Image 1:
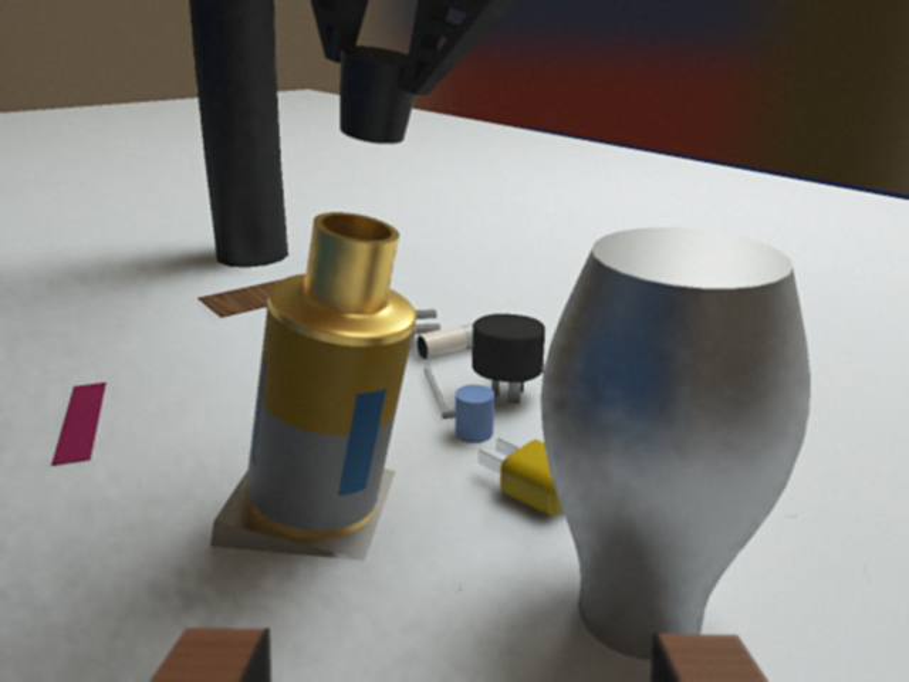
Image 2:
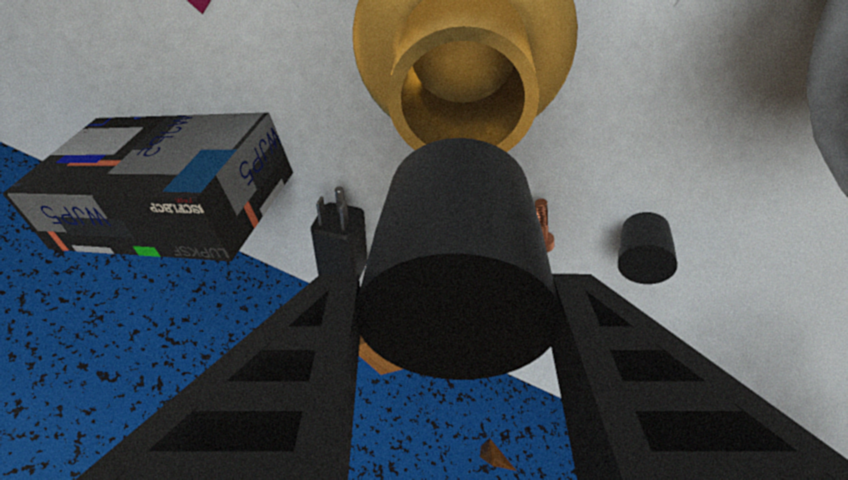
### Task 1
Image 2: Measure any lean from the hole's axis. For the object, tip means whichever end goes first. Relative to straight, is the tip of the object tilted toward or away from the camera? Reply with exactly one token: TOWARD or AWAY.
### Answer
TOWARD

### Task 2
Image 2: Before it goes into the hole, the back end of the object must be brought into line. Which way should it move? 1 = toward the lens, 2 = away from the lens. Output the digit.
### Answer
1
